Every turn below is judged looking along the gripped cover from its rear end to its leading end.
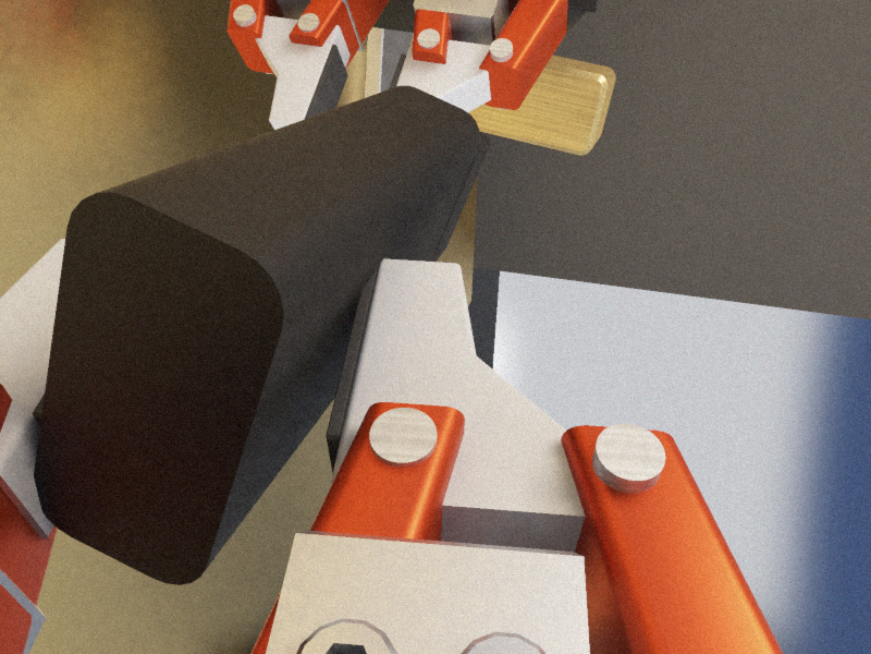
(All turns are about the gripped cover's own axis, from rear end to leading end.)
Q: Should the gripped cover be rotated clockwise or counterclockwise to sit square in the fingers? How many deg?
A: Counterclockwise, 20°

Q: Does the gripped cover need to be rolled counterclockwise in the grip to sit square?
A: Yes
